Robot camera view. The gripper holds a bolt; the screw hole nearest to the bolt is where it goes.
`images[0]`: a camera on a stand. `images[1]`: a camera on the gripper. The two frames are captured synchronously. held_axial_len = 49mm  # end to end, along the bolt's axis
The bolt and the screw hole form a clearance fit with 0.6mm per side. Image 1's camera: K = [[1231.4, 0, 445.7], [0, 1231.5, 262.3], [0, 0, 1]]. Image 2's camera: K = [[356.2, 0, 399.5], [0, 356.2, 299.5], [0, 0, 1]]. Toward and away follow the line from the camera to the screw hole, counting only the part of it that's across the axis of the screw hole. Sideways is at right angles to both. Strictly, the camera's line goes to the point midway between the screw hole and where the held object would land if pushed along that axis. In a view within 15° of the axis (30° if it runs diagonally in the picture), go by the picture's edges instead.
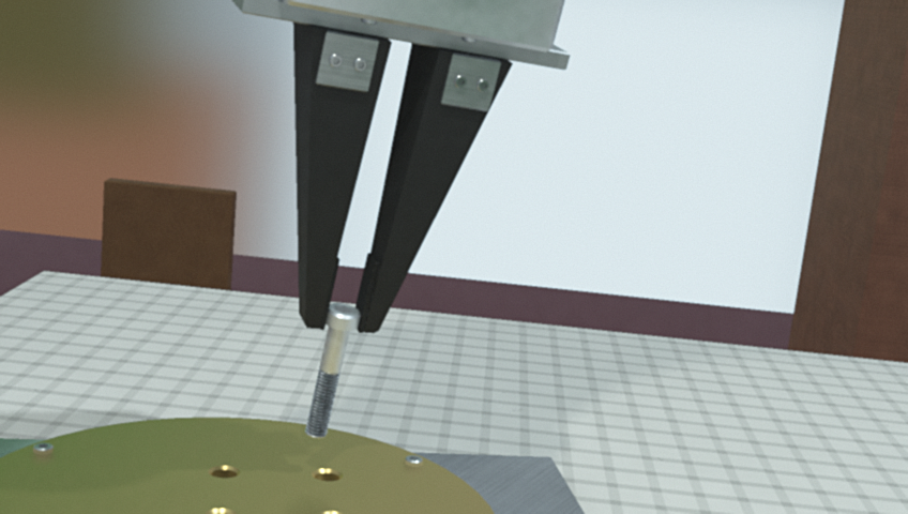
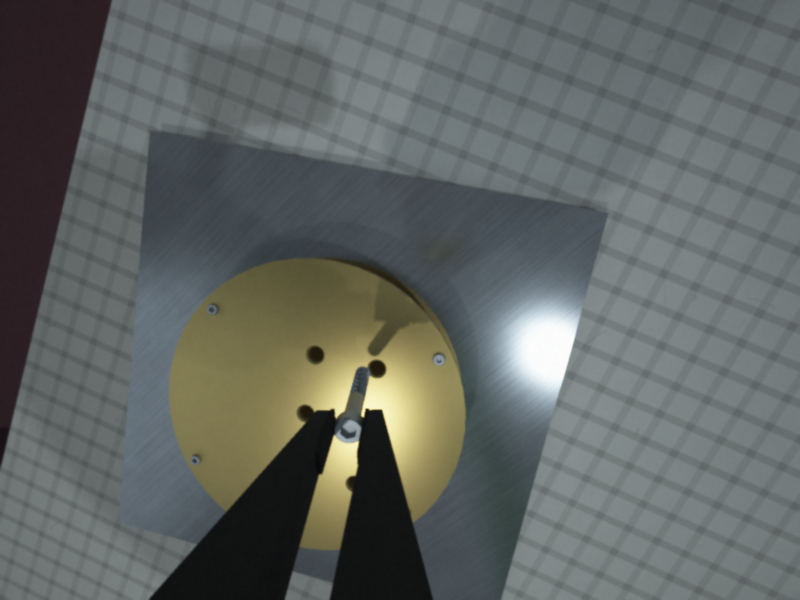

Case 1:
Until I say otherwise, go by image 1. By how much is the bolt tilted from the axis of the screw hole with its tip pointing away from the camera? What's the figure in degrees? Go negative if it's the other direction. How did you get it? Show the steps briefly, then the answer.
If it were straight, the bolt would be seen about 69° from end-on
It's seen about 62° from end-on
Its rear end leans 69 - 62 = 7° towards the camera, so its tip points away from the camera
So: 7
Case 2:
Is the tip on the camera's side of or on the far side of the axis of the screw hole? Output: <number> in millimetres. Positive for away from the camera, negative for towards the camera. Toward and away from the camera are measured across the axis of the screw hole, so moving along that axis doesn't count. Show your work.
Image 1: tip at [315, 433], screw hole at [327, 474]
Image 2: tip at [362, 372], screw hole at [376, 369]
Let g be the gap along the axis, d the offset away from image 1's camera, and s the offset to the right in image 1
s ≈ -5.4 mm
In image 1 it looks 14.6 mm out along the axis: 0.92 g + 0.39 d = 14.6
In image 2 it looks 5.1 mm out along the axis: 0.36 g - 0.91 d - 0.2 s = 5.1
Solving: g = 15.2 mm, d = 1.6 mm
So: 1.6
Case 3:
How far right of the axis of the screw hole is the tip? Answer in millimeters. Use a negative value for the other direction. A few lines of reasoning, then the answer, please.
Tip at [315, 433], screw hole at [327, 474]
Gap along the axis ≈ 15.2 mm
Pushed straight in, it lands at [312, 472]
Its miss has a component of 14.9 px left
Scale that way ≈ 2.76 px/mm
Offset = 14.9 / 2.76 = 5.4 mm
So: -5.4
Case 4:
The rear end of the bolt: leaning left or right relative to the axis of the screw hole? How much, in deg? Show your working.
Tip at [315, 433]
30 mm back along its center line: [332, 358]
If it were straight, that would be at [321, 353]
The difference has a component of 11.1 px right
At about 2.83 px/mm, that's 11.1 / 2.83 = 3.9 mm
Its rear end leans asin(3.9 / 30) = 7° that way, so its tip points left
So: Right, 7°
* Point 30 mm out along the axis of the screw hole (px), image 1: [333, 396]
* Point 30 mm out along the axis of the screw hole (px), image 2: [366, 388]
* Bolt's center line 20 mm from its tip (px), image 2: [357, 392]
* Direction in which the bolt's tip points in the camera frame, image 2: [0.02, -0.28, 0.96]
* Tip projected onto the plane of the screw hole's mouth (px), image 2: [368, 363]
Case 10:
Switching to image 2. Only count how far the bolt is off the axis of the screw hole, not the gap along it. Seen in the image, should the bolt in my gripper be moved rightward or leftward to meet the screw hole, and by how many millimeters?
Rightward, 5.6 mm
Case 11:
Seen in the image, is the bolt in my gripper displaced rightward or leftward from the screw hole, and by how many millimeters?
Leftward, 5.6 mm
